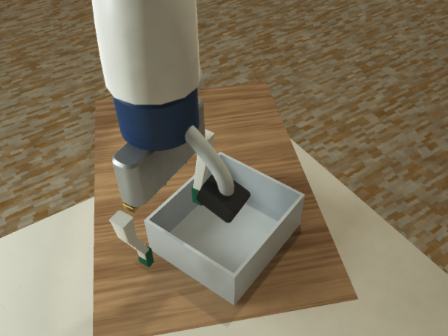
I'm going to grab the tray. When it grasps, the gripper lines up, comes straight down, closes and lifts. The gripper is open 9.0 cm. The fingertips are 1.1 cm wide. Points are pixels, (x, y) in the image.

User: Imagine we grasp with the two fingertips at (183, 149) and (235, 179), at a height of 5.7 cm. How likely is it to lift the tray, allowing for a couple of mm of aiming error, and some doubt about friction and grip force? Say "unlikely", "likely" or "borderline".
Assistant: borderline
